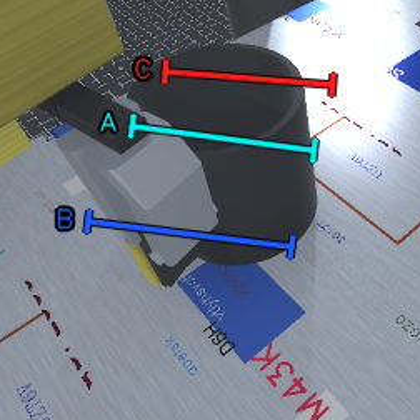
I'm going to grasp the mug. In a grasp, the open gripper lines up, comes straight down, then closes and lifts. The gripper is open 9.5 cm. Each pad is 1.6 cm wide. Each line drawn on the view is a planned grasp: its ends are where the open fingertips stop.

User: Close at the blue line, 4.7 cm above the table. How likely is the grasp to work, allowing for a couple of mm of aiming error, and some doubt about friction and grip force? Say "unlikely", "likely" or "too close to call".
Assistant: likely
